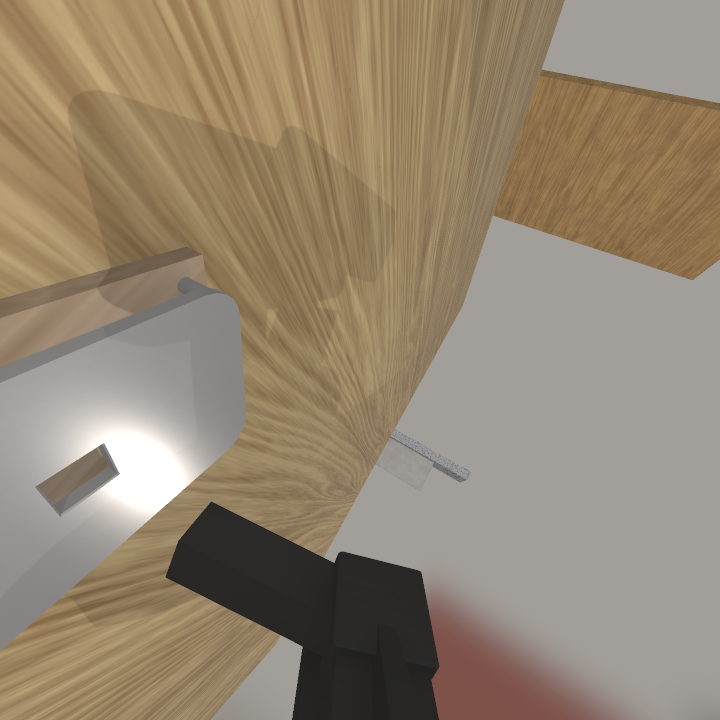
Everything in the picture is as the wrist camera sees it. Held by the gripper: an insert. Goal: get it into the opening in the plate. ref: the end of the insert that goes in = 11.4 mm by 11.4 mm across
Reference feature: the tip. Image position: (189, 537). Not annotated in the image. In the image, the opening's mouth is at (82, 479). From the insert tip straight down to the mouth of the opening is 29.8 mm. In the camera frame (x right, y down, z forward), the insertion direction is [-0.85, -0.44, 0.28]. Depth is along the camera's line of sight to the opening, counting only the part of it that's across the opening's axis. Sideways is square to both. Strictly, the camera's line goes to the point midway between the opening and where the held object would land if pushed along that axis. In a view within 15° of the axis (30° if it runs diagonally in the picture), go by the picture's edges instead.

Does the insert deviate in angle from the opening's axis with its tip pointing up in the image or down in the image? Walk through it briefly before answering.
Tip at (189, 537)
30 mm back along its center line: (311, 598)
If it were straight, that would be at (298, 627)
The difference has a component of 32.9 px up in the image
At about 5.92 px/mm, that's 32.9 / 5.92 = 5.6 mm
Its rear end leans asin(5.6 / 30) = 11° that way, so its tip points down in the image
Final answer: down
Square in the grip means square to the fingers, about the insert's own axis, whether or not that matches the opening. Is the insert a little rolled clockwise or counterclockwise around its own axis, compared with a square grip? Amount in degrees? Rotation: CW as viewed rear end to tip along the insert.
1° counterclockwise
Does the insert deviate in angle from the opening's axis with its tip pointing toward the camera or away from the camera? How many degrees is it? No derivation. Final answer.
12° toward
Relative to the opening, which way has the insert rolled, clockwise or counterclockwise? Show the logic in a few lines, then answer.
Across its tip, its midline runs from (171, 559) to (204, 518)
Matched to the opening, that would run from (170, 564) to (205, 513)
So it's rolled about 22° clockwise
Final answer: clockwise
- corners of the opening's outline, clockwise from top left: (37, 486), (102, 444), (118, 474), (61, 515)
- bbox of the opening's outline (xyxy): [37, 444, 118, 515]
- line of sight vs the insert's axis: 79°
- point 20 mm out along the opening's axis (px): (139, 529)
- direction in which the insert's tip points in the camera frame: [-0.90, -0.44, 0.01]
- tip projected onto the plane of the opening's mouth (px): (103, 466)
